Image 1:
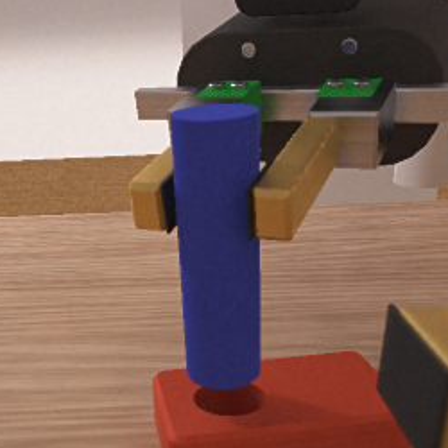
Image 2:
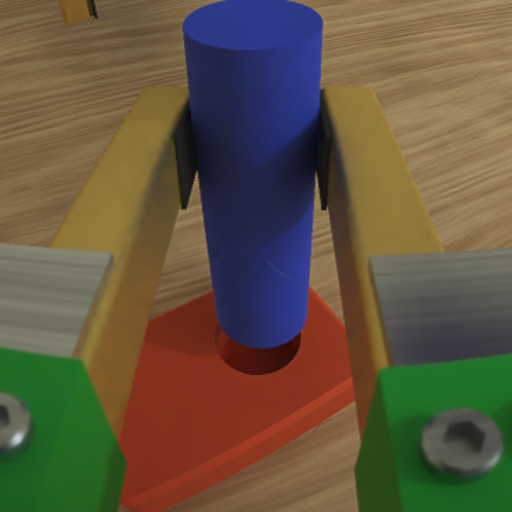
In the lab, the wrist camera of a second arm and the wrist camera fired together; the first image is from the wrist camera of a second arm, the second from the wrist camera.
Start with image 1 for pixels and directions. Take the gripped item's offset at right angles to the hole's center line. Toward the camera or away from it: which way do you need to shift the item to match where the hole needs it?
Away
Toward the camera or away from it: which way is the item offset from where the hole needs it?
Toward
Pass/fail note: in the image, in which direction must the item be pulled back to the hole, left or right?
Right
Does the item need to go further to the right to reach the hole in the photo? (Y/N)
Y
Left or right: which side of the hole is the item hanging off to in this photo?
left
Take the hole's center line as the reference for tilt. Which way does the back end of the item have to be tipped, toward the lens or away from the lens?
Away from the lens
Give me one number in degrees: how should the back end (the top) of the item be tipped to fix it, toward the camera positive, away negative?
-4°
